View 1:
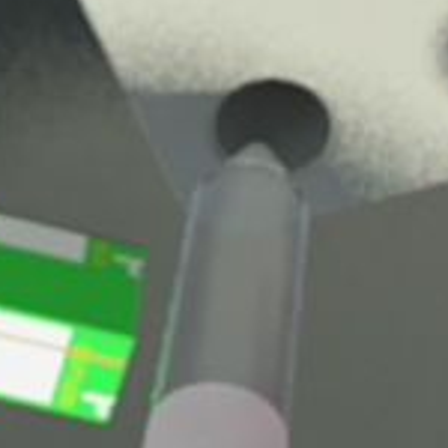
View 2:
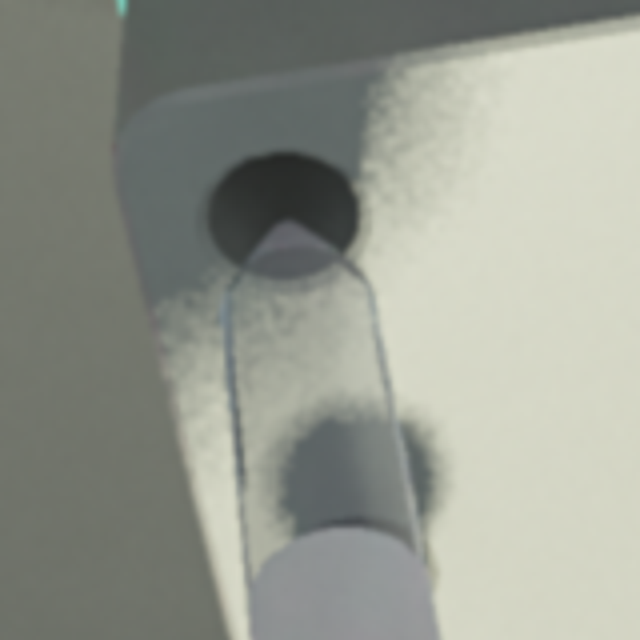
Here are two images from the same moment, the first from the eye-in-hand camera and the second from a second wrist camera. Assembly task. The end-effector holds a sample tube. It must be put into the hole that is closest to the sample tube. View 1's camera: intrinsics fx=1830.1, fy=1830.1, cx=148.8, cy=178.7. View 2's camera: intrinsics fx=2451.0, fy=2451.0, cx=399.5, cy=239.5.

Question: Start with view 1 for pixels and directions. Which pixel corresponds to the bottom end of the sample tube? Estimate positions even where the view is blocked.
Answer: [257, 155]
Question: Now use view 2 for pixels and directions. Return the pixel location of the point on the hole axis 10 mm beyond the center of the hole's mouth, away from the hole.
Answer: [286, 303]
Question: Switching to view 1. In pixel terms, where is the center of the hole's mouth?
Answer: [272, 131]
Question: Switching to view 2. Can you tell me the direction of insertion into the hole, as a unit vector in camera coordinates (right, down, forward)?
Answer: [-0.06, -0.56, 0.83]
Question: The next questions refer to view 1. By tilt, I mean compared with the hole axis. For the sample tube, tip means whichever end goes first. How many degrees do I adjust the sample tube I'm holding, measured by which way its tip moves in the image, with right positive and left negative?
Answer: -3°
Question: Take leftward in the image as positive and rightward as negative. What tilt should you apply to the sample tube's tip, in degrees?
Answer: 3°
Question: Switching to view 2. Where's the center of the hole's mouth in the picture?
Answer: [284, 223]
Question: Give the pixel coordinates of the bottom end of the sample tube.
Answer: [288, 238]
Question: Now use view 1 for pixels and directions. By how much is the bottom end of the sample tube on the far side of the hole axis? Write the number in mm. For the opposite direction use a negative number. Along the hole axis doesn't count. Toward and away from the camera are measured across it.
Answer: 0.1
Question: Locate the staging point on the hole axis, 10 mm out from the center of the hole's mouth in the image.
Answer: [270, 194]
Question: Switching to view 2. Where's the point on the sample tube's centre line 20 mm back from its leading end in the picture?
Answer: [311, 401]
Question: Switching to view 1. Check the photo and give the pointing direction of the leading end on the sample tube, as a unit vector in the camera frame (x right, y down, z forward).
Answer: [0.13, -0.55, 0.82]
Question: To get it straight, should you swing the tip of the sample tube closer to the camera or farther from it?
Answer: closer
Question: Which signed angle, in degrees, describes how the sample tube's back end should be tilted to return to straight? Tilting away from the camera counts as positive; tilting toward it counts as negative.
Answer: +3°
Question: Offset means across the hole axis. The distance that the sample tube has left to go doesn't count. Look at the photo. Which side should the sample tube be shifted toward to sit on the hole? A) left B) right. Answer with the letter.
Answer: B
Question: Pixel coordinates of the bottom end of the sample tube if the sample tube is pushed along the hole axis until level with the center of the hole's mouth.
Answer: [258, 131]
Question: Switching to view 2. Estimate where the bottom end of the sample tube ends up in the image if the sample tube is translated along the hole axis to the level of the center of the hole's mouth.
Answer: [287, 208]
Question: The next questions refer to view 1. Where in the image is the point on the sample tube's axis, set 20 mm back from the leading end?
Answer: [239, 282]
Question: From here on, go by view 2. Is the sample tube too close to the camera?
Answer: Yes.
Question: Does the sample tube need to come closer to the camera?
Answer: No.
